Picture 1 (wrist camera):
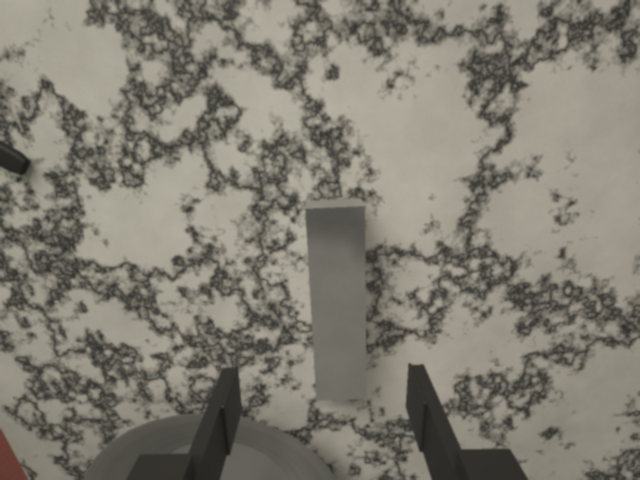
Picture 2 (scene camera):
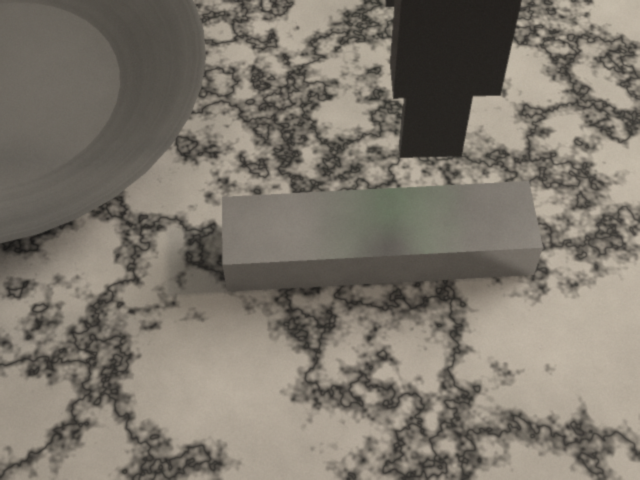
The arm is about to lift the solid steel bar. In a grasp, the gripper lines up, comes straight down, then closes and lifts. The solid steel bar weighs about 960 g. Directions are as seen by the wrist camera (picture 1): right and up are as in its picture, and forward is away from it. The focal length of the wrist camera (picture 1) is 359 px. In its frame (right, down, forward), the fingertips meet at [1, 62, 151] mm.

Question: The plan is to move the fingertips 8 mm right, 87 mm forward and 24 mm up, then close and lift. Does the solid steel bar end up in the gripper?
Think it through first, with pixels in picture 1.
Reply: Open fingertips: [281, 298] and [386, 296]
Their height above the table: 20 mm
Way in: clear.
The fingers overlap it by 4 mm from their tips.
Width at the pads: 36 mm
Once gripped, the pads press on it head-on.
Weight: about 960 g
Center of mass: [337, 303], 9 mm horizontally from the middle of where it's gripped
The pads can hold that.
Answer: Yes
